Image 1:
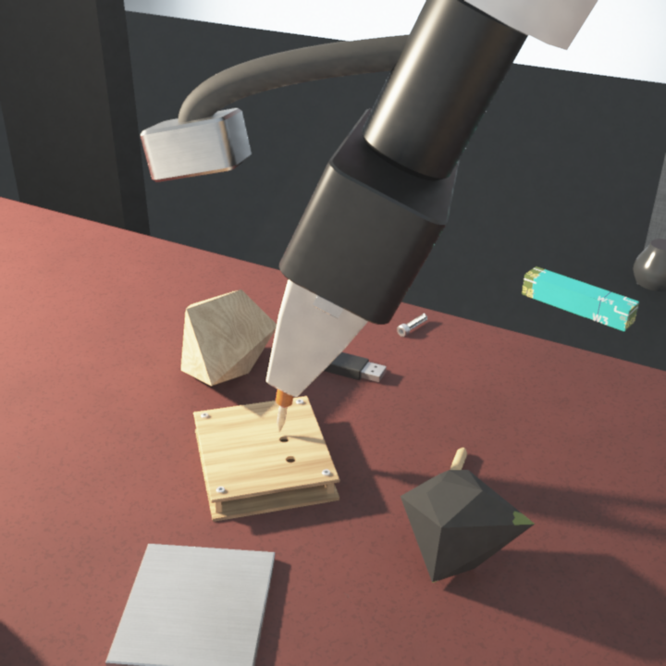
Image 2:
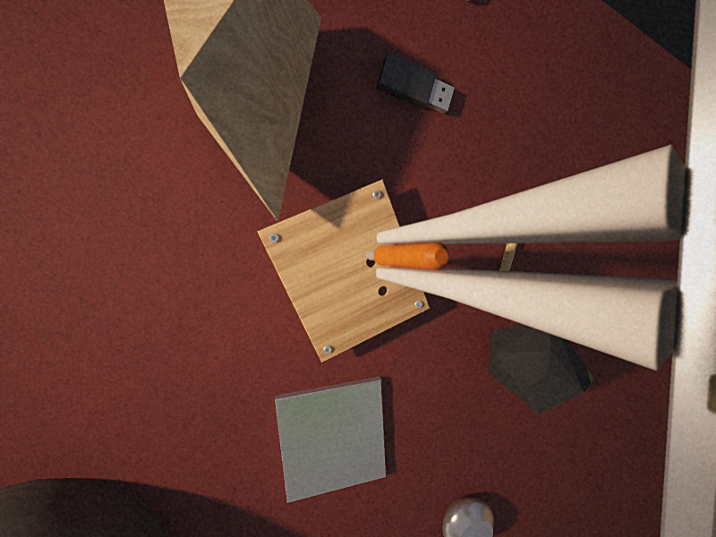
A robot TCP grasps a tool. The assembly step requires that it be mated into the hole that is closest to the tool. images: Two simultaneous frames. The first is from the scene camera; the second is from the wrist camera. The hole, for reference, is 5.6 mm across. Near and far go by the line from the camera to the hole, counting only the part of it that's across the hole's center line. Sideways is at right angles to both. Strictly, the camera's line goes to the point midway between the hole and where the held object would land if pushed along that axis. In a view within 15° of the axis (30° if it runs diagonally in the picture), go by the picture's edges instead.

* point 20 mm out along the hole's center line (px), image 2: [383, 267]
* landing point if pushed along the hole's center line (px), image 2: [365, 255]
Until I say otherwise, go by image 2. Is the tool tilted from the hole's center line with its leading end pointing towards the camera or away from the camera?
towards
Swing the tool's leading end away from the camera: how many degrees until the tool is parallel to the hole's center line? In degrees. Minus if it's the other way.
5.0
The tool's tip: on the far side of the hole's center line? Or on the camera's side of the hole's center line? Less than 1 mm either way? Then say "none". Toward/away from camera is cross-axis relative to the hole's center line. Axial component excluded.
camera's side
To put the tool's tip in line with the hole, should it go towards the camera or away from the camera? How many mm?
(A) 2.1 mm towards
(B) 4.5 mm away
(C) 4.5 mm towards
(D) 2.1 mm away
B
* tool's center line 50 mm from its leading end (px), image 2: [423, 256]
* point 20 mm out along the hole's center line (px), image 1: [283, 408]
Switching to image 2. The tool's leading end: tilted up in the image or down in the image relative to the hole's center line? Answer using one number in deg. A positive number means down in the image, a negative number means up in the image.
8.2
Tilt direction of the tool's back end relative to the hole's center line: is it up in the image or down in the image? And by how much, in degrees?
up, 8.2°
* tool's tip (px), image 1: [279, 432]
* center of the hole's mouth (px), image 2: [371, 262]
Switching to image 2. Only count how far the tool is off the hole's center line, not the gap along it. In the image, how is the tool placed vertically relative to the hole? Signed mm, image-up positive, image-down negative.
+1.9 mm
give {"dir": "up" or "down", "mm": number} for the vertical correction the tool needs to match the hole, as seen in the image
{"dir": "down", "mm": 1.9}
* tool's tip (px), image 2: [365, 255]
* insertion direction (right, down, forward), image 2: [-0.22, -0.15, 0.96]
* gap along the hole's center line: 1.3 mm
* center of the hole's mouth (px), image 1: [284, 439]
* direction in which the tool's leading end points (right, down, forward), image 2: [-0.36, -0.05, 0.93]
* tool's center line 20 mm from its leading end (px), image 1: [284, 400]
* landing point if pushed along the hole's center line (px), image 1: [279, 434]
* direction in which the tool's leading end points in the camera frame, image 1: [-0.16, 0.87, 0.46]
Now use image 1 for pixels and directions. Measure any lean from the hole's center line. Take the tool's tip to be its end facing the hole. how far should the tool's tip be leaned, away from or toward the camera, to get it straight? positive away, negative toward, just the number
+3.7°
